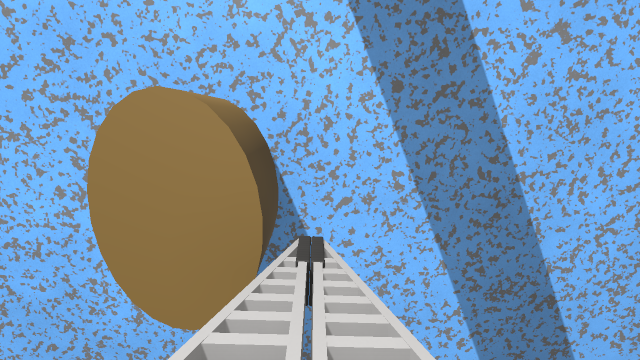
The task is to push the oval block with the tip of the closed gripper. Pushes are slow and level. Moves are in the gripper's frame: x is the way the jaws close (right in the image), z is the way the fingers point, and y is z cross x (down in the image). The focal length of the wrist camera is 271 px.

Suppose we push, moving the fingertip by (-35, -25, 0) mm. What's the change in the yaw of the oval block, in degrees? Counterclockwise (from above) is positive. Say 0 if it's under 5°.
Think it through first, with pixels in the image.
The push goes from (310, 255) to (228, 199).
In the image, it goes mostly left.
The center of mass is at (201, 202). Projected to the push's height, it's at (194, 208).
The push's line passes above the center of mass.
Pushing left, above the center of mass, turns it counterclockwise.
Answer: 14

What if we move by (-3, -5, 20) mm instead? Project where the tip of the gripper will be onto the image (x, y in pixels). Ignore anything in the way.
(306, 226)

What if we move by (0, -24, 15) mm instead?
(313, 193)

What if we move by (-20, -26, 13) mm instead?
(270, 189)

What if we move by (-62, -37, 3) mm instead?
(165, 165)
